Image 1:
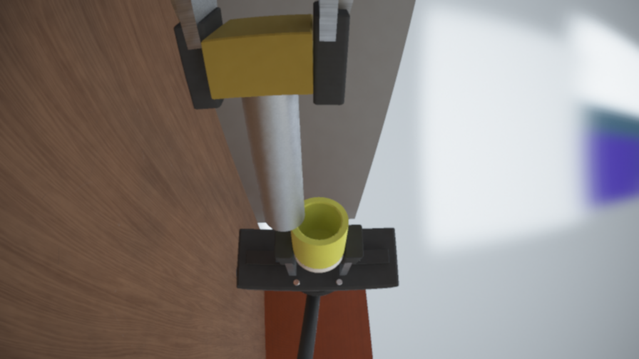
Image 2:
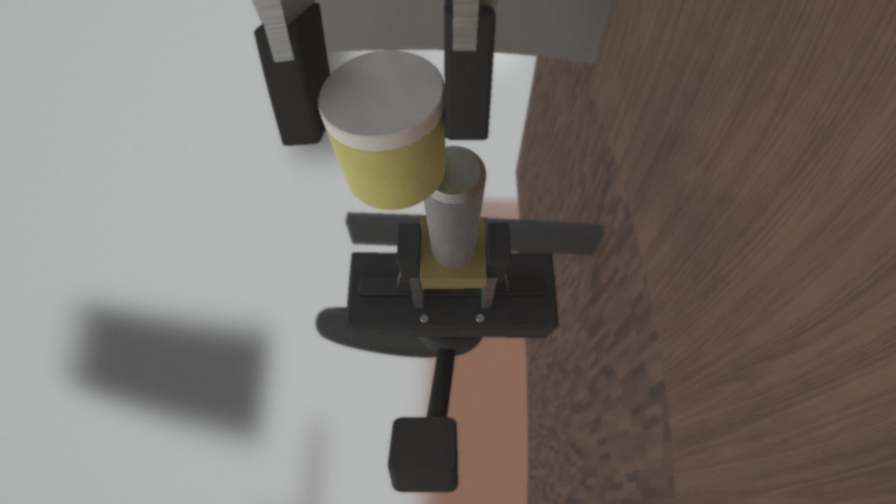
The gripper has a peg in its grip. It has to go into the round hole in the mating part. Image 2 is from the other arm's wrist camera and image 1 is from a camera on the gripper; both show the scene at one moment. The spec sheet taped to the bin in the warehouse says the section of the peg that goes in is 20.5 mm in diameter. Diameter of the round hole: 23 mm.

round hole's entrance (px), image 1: (319, 220)
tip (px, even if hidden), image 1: (284, 217)
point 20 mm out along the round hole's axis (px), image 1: (319, 195)
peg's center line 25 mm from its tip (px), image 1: (279, 181)
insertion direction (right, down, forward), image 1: [-0.01, 0.67, 0.74]
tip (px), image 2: (453, 170)
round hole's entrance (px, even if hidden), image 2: (394, 166)
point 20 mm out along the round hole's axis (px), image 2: (401, 199)
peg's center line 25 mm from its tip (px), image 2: (453, 204)
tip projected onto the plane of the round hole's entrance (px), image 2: (453, 166)
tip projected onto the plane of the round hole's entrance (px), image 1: (285, 220)
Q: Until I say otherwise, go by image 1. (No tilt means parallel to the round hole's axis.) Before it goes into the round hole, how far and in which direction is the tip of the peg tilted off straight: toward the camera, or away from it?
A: 5° toward the camera
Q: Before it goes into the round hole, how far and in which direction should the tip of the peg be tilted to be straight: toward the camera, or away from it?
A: 5° away from the camera
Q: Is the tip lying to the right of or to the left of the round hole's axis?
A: left
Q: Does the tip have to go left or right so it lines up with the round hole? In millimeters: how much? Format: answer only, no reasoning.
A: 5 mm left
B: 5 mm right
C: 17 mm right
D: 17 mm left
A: C
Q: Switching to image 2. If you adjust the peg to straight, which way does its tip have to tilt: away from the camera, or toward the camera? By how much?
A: Away from the camera, 5 degrees
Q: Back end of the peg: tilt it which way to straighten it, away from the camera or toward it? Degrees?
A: Toward the camera, 5°
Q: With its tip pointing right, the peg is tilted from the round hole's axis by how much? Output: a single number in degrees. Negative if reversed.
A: -1
